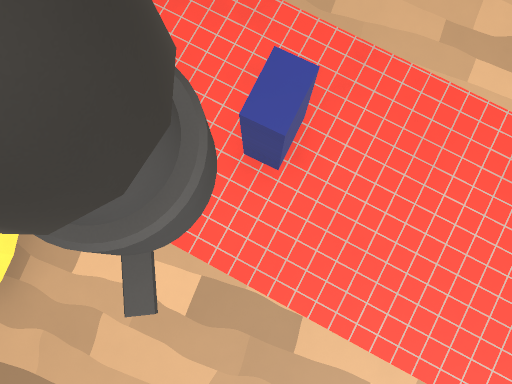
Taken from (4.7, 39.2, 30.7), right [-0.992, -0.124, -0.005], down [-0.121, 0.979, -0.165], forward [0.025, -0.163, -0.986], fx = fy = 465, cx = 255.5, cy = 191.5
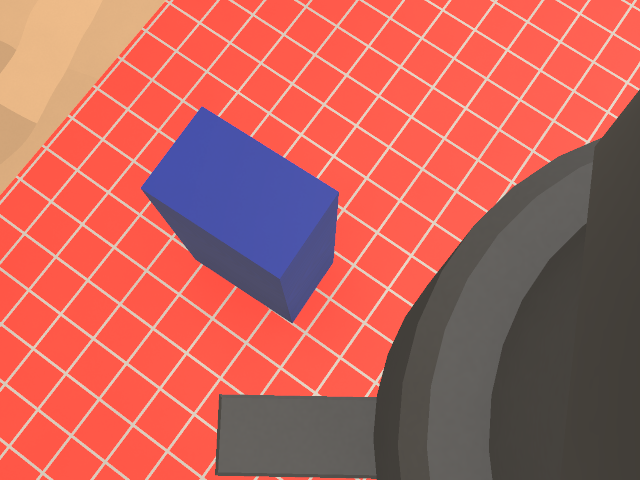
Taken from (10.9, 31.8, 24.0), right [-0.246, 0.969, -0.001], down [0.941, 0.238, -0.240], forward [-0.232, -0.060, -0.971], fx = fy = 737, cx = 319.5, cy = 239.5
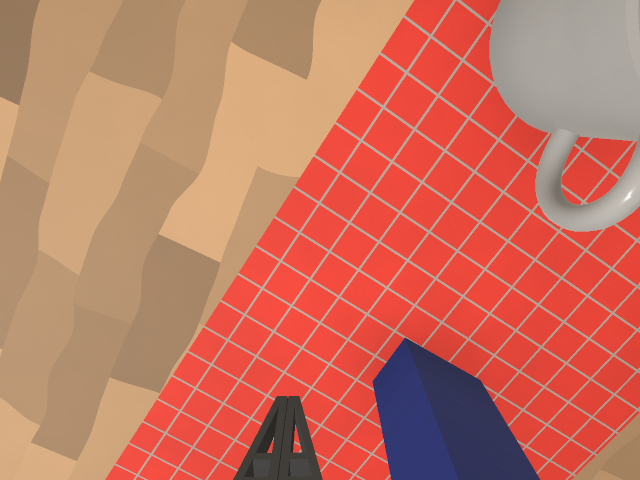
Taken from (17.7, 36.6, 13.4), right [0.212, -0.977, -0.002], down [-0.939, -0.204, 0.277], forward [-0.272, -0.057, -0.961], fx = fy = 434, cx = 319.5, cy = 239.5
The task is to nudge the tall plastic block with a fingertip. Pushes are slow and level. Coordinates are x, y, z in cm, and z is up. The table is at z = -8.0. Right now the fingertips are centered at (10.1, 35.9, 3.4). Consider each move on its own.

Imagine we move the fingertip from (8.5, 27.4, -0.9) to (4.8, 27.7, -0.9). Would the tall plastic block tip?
Yes

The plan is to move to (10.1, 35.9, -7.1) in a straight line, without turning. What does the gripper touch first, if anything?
Nothing
